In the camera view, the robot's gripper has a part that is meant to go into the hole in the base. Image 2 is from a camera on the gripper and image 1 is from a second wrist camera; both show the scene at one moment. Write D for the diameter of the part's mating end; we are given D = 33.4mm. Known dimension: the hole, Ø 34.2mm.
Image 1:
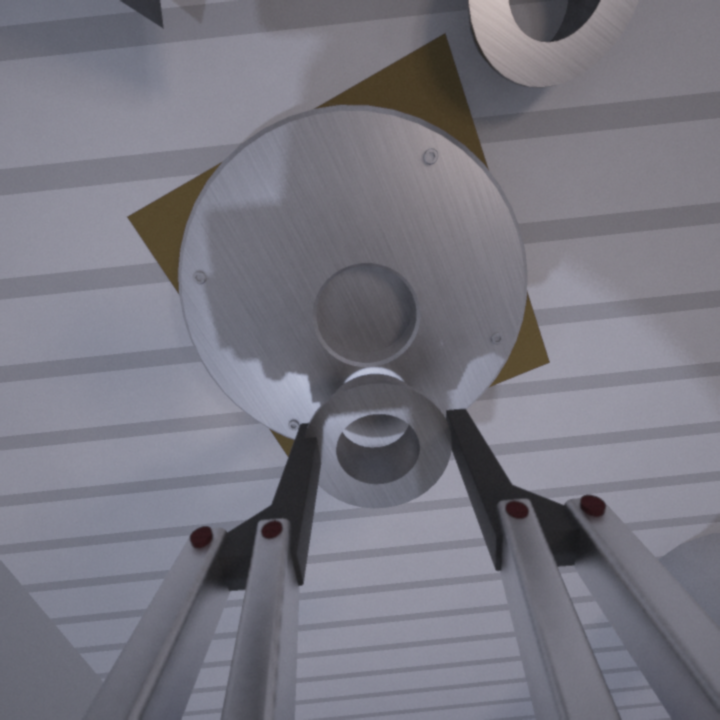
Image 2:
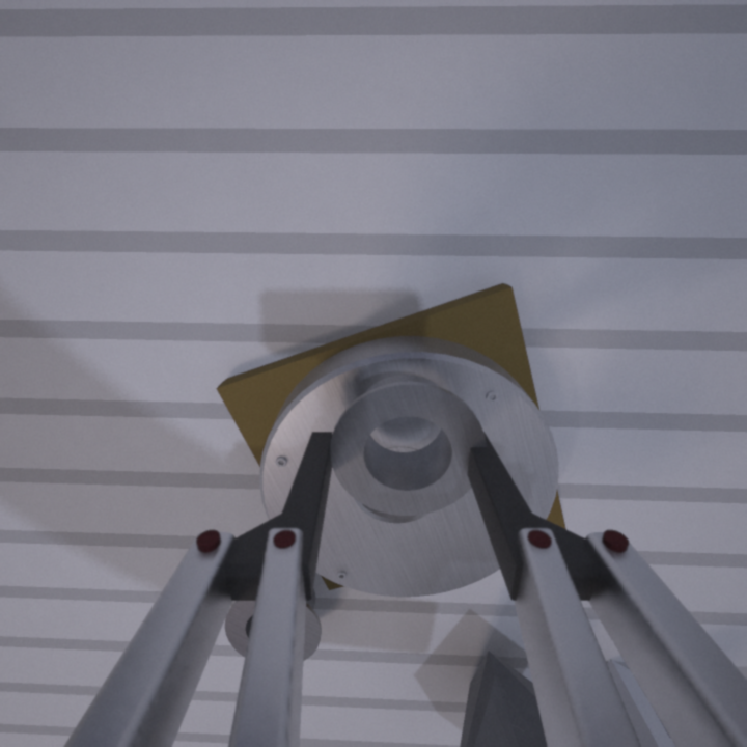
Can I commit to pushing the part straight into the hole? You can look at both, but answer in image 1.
No. Shift the part 0.6 mm left and 33.9 mm closer to the camera. Then push it straight in.
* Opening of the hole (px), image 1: [366, 317]
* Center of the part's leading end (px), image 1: [374, 416]
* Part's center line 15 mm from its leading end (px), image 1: [377, 440]
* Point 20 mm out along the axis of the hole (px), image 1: [367, 337]
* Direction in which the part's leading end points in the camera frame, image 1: [-0.02, -0.38, 0.93]
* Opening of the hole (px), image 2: [398, 486]
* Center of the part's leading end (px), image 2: [404, 420]
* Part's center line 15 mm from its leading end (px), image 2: [406, 445]
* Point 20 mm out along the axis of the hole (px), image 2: [401, 524]
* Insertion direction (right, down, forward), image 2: [0.00, -0.39, 0.92]
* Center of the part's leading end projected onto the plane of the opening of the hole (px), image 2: [402, 408]
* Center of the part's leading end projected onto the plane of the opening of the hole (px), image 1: [373, 405]
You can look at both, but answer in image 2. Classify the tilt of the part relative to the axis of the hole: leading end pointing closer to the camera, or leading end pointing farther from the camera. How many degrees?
0 degrees
